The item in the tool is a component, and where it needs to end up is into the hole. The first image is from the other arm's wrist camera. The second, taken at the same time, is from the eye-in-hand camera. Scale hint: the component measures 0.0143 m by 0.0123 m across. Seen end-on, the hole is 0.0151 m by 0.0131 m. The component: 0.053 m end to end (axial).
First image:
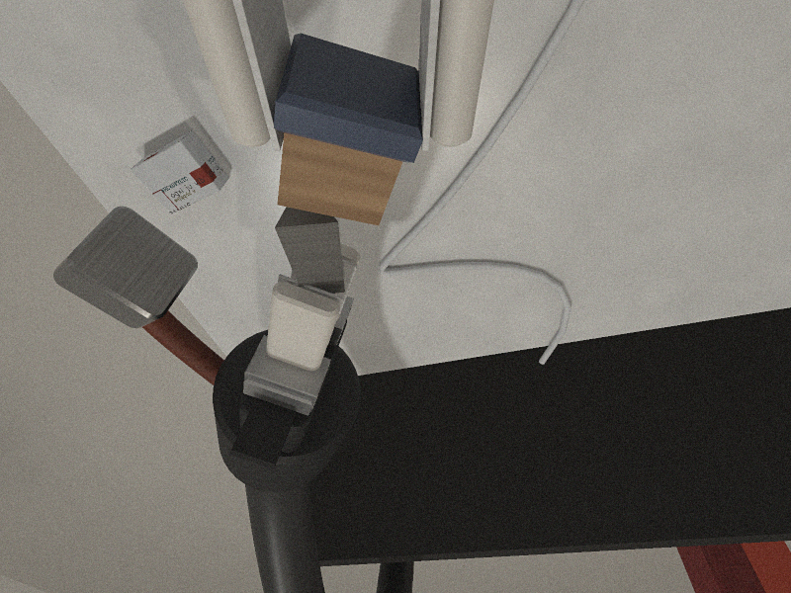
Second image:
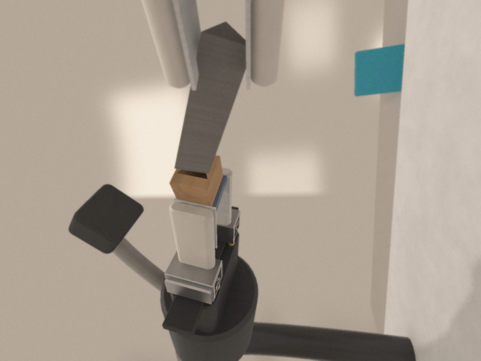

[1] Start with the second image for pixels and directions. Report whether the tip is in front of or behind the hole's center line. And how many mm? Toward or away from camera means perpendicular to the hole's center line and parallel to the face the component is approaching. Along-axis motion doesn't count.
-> in front, 5.3 mm

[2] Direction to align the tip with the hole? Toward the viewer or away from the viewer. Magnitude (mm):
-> away, 5.3 mm

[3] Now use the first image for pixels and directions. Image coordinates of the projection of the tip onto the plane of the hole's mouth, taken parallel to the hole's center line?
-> x=311, y=174

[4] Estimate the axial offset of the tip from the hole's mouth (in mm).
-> 10.2 mm

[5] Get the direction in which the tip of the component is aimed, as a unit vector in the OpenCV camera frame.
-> [0.08, -0.29, -0.95]

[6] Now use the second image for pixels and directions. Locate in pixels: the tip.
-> x=192, y=163

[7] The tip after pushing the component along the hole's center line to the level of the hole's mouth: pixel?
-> x=196, y=177

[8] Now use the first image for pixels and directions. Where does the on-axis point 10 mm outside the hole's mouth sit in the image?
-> x=325, y=219

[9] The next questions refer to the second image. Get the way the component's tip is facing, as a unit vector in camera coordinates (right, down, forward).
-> [-0.31, 0.62, 0.72]

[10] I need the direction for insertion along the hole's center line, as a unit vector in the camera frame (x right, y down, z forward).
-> [0.03, 0.56, 0.83]

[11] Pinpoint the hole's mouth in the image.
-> x=195, y=168

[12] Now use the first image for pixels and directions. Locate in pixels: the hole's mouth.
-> x=332, y=186

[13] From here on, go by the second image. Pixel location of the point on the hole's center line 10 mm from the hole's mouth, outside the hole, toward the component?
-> x=191, y=154

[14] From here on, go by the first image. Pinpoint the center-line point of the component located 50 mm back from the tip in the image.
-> x=322, y=279

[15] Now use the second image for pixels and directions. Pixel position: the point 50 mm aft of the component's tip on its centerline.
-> x=224, y=45

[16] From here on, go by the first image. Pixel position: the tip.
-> x=305, y=208

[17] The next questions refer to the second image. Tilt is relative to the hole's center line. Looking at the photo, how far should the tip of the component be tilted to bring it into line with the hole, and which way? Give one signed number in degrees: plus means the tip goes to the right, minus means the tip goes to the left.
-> 21.0°

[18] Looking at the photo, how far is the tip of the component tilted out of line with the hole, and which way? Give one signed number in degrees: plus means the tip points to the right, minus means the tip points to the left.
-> -21.0°

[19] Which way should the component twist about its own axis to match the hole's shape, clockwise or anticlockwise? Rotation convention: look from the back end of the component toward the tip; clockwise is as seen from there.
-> clockwise

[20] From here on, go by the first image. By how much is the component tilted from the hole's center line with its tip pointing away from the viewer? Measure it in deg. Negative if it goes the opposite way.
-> -18.4

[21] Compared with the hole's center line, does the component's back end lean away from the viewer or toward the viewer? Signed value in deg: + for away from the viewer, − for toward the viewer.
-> +18.4

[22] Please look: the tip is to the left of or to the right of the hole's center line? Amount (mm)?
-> left, 4.9 mm

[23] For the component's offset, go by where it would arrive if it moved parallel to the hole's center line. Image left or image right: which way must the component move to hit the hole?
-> Image right
